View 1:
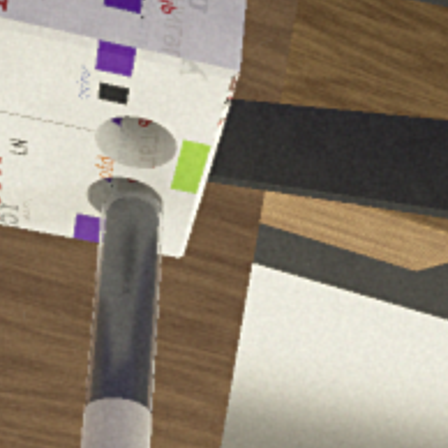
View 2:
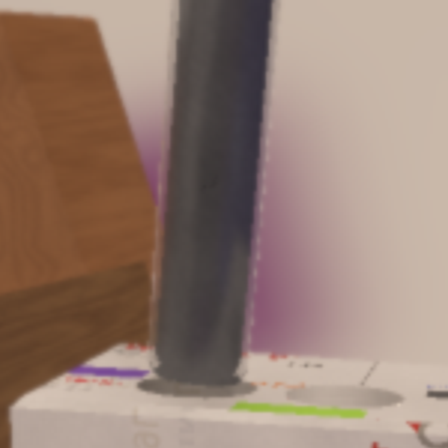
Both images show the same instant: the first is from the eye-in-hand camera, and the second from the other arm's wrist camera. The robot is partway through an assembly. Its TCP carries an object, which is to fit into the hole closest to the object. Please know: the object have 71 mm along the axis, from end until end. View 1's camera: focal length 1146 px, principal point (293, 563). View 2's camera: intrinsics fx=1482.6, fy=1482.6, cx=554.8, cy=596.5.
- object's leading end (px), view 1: (133, 208)
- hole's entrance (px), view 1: (124, 199)
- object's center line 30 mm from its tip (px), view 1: (120, 379)
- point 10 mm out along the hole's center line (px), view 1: (118, 257)
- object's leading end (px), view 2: (196, 375)
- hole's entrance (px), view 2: (197, 386)
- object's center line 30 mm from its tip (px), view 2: (222, 49)
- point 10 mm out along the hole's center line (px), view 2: (196, 283)
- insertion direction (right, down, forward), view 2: [-0.07, 0.95, 0.31]
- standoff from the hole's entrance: 1.4 mm
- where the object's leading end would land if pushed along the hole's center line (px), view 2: (197, 389)
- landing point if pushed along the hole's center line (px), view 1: (134, 200)
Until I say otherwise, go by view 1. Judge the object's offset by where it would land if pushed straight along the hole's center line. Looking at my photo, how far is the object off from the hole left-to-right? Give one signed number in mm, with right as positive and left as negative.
+1.4 mm
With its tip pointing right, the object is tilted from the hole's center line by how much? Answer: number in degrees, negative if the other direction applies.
-2
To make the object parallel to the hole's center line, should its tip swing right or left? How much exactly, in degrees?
right, 2°
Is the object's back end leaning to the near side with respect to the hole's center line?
yes
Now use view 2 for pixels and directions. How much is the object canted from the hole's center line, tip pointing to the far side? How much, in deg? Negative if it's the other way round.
3
